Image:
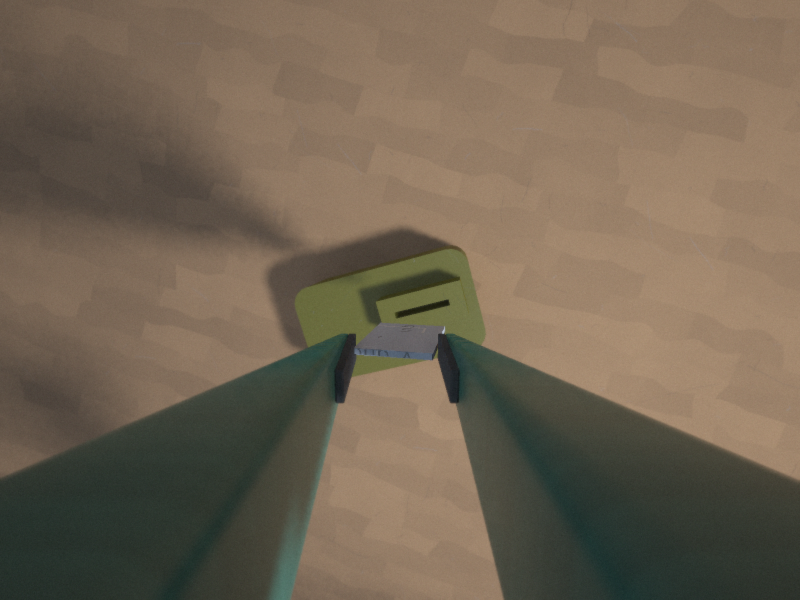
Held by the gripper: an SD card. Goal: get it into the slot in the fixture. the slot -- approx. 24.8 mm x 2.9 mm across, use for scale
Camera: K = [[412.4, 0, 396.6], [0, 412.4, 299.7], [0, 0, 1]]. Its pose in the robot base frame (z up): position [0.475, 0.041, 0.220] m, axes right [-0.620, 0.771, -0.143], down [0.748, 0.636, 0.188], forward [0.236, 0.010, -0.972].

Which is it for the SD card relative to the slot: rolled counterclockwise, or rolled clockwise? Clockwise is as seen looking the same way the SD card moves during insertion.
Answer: clockwise
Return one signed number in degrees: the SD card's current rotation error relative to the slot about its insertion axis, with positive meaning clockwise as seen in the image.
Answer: 16.0
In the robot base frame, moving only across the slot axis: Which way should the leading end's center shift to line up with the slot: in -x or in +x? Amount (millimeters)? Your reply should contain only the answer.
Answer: -x, 0.9 mm
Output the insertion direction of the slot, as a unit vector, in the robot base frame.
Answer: [0.00, 0.00, -1.00]
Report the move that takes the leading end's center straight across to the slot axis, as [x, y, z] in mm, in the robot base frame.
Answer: [-0.9, 0.6, 0.0]
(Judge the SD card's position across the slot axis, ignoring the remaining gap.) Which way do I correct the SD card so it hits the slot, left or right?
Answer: right
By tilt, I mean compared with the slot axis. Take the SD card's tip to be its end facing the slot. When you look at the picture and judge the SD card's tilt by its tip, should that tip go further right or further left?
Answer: The tip should go further left.
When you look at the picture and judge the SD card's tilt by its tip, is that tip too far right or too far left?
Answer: The tip is too far right.
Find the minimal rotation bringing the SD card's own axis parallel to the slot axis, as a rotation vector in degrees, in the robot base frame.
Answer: [-3, -3, 0]
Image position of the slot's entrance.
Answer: (421, 309)
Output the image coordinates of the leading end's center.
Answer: (412, 327)
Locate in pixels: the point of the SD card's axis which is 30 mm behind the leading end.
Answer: (393, 352)
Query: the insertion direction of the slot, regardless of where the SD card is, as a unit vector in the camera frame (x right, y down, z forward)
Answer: [0.14, -0.19, 0.97]
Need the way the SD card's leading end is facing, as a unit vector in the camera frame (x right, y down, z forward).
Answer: [0.22, -0.19, 0.96]
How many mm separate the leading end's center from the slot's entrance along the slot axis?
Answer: Unclear when looking along the axis: about 20 to 39 mm. A look from the side would help.
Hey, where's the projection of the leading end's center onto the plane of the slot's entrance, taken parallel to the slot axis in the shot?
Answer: (419, 309)
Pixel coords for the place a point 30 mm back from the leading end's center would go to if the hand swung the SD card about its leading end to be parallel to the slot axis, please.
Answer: (401, 352)
